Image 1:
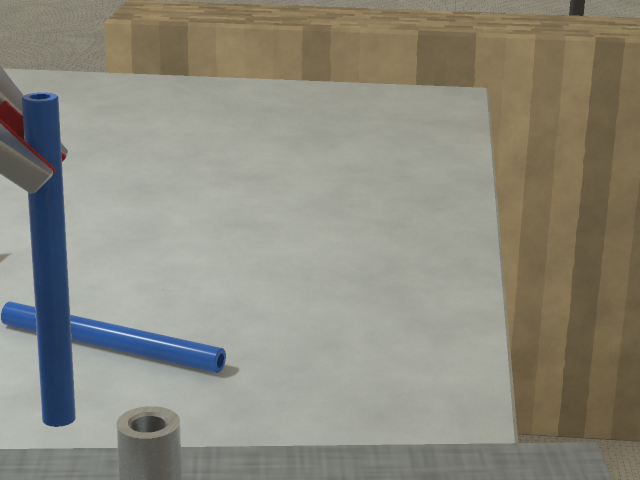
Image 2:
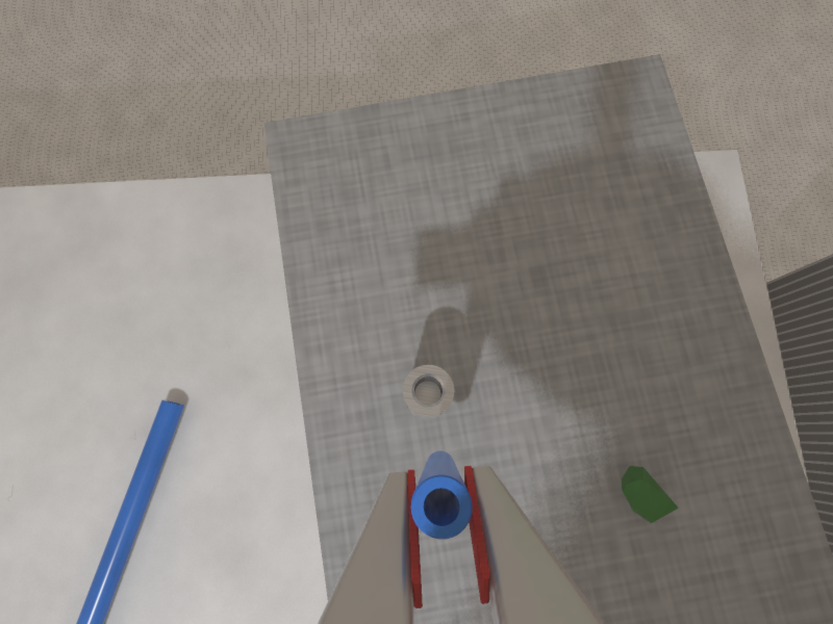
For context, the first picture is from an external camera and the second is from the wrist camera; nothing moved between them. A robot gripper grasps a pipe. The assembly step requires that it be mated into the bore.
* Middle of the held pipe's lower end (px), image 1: (59, 418)
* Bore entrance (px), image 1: (148, 422)
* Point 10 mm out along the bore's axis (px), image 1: (147, 400)
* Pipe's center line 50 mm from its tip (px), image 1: (52, 306)
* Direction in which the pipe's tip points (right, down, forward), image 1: [-0.02, 0.94, 0.35]
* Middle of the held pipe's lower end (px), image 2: (440, 465)
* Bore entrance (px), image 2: (428, 390)
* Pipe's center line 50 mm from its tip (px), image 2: (440, 473)
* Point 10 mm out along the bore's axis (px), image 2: (428, 388)
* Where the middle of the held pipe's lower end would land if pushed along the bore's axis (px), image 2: (440, 465)
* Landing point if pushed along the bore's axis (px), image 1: (59, 421)
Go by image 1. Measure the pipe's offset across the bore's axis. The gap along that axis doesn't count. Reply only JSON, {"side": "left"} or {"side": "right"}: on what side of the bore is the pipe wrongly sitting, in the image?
{"side": "left"}
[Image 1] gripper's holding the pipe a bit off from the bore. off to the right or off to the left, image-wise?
to the left
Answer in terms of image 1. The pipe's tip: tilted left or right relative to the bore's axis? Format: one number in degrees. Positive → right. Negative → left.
0
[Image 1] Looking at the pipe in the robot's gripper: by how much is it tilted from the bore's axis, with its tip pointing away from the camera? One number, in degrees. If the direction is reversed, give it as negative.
-2
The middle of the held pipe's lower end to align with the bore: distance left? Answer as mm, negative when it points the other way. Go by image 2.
5.5
